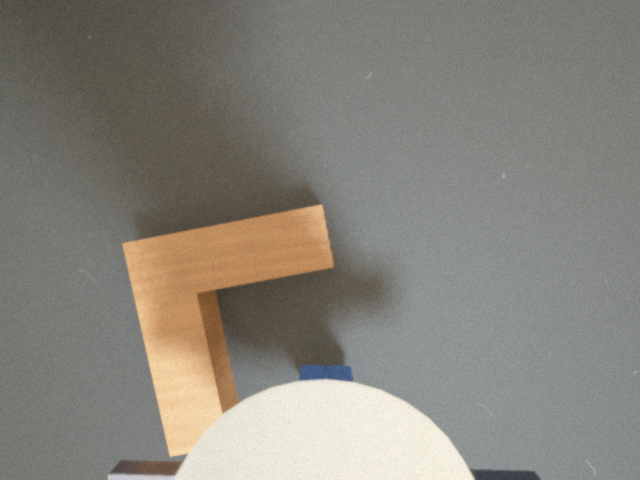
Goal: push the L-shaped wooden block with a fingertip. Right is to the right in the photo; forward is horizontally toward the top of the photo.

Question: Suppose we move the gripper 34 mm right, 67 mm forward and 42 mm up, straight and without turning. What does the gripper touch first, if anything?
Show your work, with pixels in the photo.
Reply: Path of the gripper's tip: (326, 377) to (436, 223)
Height above the table: 9 mm to 50 mm
Nothing is in the way.
Answer: Nothing
